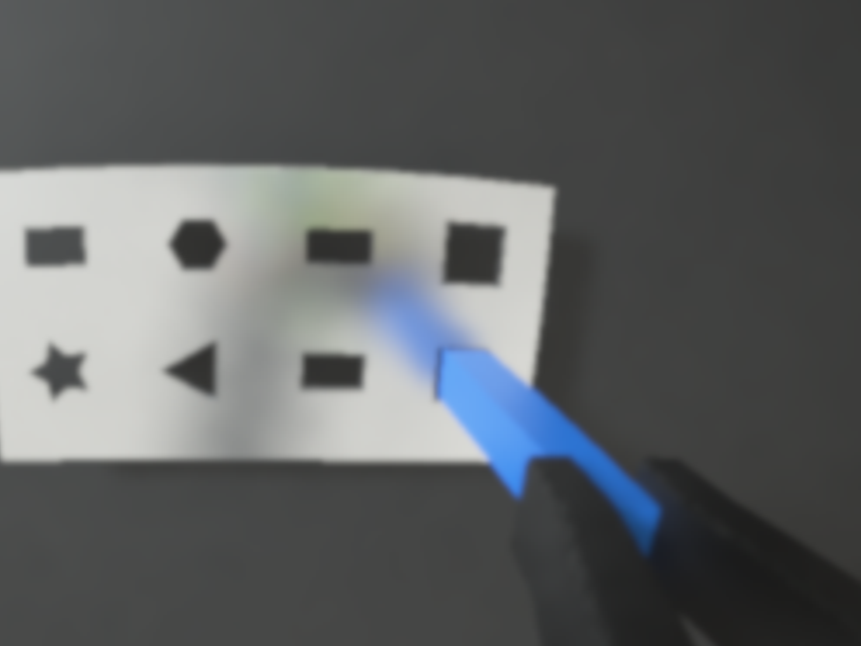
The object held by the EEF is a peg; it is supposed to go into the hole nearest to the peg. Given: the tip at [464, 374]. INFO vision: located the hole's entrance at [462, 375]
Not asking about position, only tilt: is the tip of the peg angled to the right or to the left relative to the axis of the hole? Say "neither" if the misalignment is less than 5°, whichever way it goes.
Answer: neither
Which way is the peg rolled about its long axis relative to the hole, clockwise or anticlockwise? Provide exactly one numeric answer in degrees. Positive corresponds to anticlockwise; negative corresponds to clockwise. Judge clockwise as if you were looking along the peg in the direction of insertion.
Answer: 0
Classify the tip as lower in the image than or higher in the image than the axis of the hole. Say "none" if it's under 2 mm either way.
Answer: none
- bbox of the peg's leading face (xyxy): [438, 349, 490, 398]
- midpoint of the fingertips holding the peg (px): [598, 504]
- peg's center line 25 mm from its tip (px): [497, 409]
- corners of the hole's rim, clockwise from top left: [438, 347], [491, 350], [484, 403], [432, 401]
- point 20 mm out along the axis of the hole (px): [488, 402]
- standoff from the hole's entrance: 1 mm
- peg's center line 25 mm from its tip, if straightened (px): [497, 409]
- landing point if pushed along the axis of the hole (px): [462, 373]
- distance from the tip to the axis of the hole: 1 mm
